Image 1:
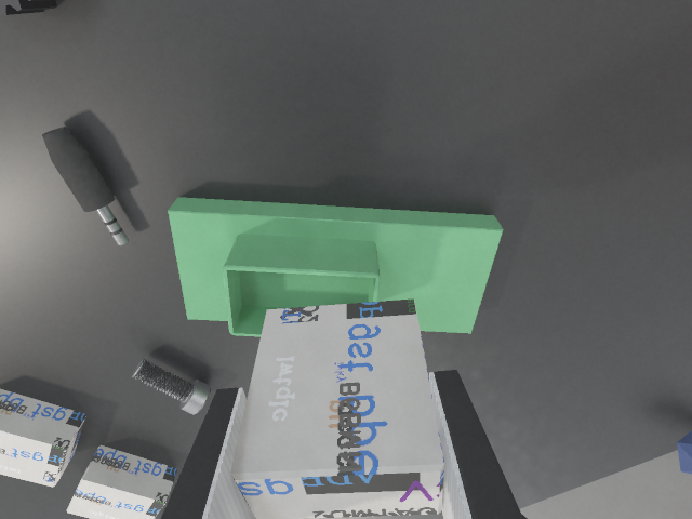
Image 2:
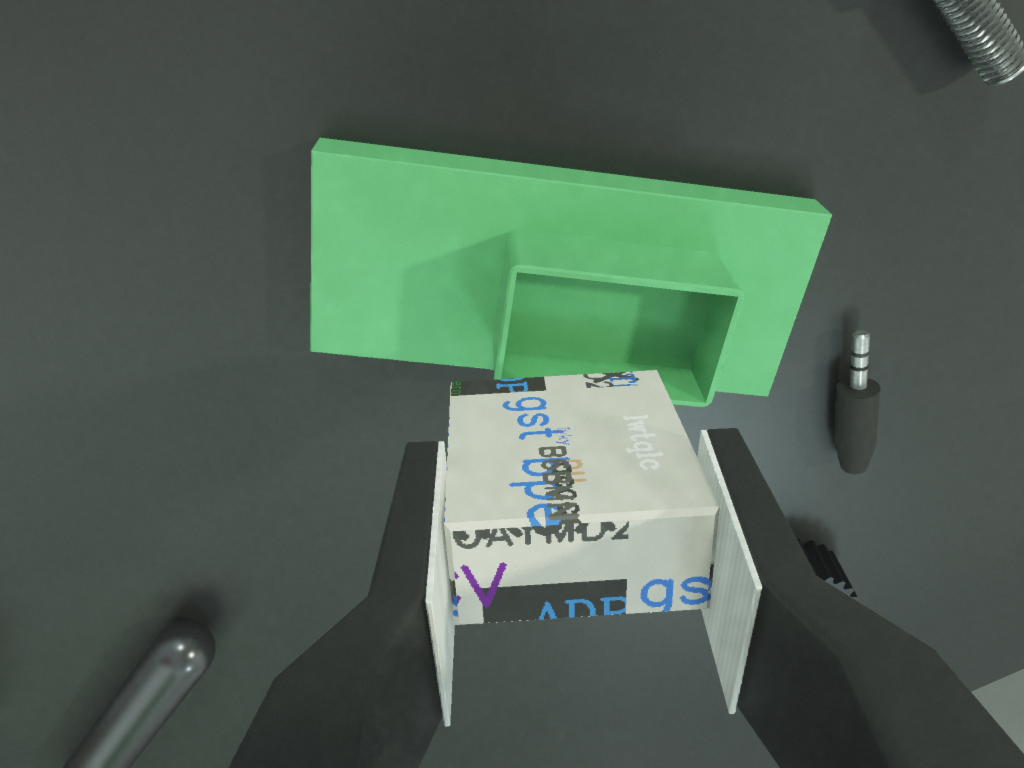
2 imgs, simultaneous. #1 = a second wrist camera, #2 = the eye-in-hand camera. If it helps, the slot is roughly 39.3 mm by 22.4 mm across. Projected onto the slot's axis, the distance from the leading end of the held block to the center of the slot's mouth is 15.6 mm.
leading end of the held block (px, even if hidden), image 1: [343, 327]
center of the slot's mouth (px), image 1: [301, 306]
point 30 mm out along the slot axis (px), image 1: [289, 395]
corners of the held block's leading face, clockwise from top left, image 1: [271, 309], [410, 299], [411, 344], [283, 352]
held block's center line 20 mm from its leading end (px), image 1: [342, 400]
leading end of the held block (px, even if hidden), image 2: [554, 417]
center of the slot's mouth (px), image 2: [616, 341]
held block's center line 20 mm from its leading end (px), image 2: [567, 486]
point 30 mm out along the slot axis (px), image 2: [645, 437]
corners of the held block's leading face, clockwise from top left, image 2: [455, 383], [651, 372], [647, 449], [462, 461]
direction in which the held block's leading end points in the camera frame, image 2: [-0.05, -0.46, 0.89]
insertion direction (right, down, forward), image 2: [-0.03, -0.52, 0.85]
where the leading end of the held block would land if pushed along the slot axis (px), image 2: [547, 370]
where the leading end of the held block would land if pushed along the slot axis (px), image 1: [343, 287]

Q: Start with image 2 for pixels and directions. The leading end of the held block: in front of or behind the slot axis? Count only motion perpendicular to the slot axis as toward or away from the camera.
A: behind

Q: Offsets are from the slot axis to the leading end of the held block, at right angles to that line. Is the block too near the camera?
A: No

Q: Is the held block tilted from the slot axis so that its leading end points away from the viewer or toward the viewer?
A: away

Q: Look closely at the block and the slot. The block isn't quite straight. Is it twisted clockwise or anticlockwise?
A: anticlockwise

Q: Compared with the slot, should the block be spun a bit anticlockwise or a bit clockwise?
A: clockwise

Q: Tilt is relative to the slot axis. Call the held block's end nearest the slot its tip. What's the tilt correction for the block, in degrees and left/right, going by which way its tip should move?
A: 1.6° right

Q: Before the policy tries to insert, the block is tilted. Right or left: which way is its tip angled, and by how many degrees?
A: Left, 1.6 degrees

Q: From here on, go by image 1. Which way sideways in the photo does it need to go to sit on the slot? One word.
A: left

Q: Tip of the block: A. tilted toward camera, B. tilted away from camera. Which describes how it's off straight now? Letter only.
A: A

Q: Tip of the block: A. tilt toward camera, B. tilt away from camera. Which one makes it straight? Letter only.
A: B
